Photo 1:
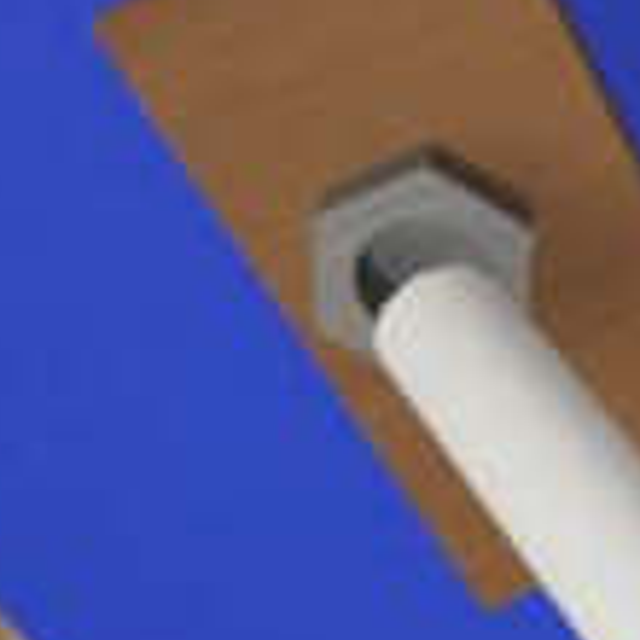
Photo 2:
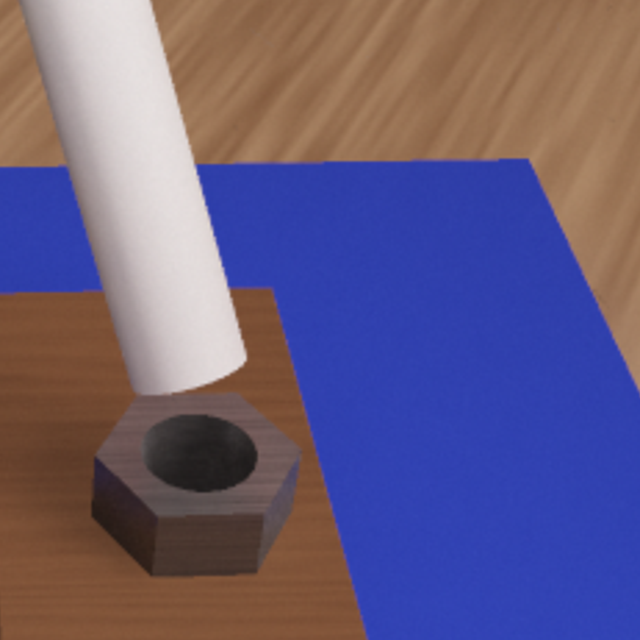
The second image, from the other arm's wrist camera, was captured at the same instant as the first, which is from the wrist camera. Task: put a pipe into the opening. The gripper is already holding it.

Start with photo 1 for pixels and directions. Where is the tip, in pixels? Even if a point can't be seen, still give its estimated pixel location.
(442, 323)
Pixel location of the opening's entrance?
(423, 279)
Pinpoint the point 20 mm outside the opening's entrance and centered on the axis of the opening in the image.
(411, 353)
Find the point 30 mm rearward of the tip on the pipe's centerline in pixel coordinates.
(585, 505)
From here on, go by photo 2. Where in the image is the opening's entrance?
(199, 452)
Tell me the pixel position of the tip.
(189, 372)
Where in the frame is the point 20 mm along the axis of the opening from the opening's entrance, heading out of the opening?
(214, 320)
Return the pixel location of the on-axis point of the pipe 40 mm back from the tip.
(94, 37)
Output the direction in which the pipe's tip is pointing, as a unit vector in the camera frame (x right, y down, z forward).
[0.29, 0.91, 0.31]
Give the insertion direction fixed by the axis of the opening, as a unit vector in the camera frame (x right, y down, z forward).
[-0.03, 0.73, 0.69]
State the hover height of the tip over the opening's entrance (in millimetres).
11.2 mm
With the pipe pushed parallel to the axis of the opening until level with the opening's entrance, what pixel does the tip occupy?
(181, 444)
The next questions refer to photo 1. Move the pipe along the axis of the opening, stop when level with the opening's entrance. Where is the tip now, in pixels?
(447, 284)
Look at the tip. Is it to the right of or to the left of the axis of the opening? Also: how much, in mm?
Right, 2.5 mm
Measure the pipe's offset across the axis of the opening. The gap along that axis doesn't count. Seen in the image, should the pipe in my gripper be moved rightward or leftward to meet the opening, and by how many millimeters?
Leftward, 2.5 mm
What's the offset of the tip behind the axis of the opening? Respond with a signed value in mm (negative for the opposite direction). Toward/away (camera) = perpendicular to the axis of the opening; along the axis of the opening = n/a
0.1
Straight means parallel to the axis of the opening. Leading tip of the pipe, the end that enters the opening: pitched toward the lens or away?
Toward the lens
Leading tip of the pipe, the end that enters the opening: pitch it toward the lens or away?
Away
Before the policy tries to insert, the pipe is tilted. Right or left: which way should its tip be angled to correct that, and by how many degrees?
Right, 28.6 degrees
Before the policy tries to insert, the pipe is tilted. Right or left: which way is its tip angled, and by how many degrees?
Left, 28.6 degrees
